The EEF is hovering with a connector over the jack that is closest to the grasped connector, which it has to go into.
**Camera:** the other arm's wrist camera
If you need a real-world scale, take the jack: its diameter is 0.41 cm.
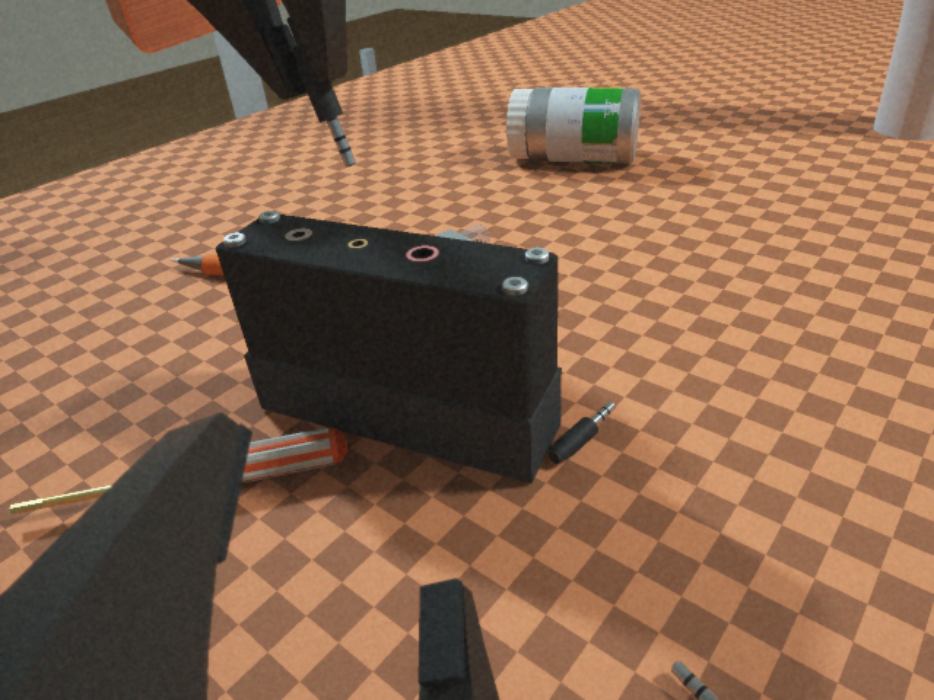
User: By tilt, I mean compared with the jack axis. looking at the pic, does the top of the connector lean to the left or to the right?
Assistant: left

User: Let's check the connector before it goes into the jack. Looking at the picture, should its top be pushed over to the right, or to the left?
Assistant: Right

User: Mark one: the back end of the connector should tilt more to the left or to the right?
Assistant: right

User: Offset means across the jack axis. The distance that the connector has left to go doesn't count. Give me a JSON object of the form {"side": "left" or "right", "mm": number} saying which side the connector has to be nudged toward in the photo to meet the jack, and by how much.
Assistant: {"side": "left", "mm": 2.1}

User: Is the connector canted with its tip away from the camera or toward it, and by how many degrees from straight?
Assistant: Tip toward the camera, 14°

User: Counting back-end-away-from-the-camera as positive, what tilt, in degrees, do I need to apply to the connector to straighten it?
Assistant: -14 degrees

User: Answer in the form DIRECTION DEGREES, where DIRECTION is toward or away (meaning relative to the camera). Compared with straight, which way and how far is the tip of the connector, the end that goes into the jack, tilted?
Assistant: toward 14
